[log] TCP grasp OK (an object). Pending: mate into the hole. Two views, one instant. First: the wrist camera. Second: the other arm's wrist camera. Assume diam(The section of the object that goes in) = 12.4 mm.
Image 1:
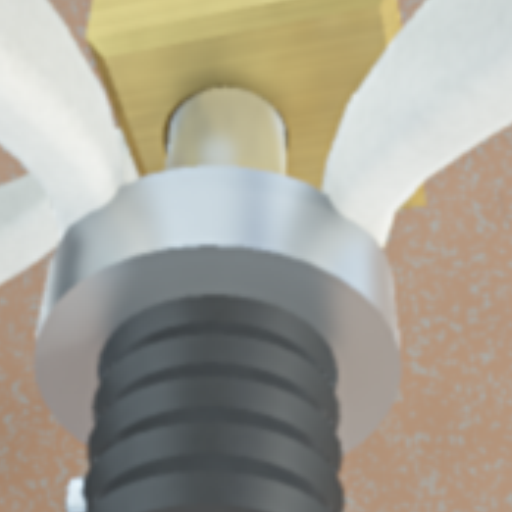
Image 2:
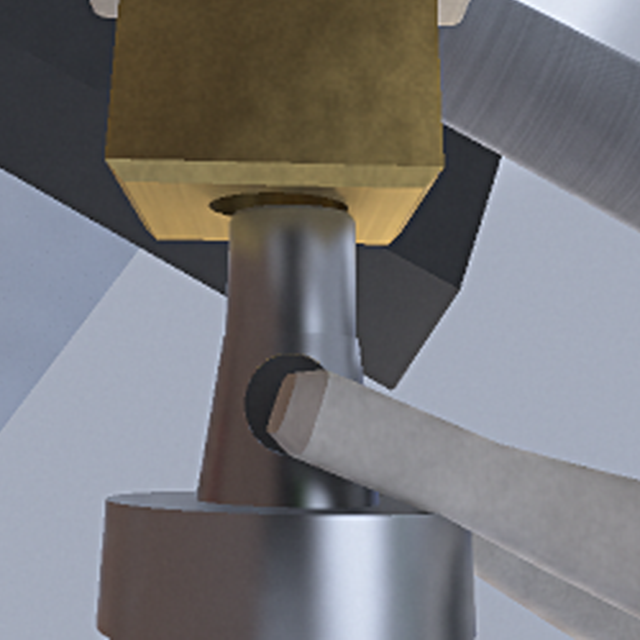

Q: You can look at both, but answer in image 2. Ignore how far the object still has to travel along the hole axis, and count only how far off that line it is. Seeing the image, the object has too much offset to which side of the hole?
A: The right

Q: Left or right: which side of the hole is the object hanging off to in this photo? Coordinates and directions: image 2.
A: right

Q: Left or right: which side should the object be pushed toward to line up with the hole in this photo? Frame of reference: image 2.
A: left
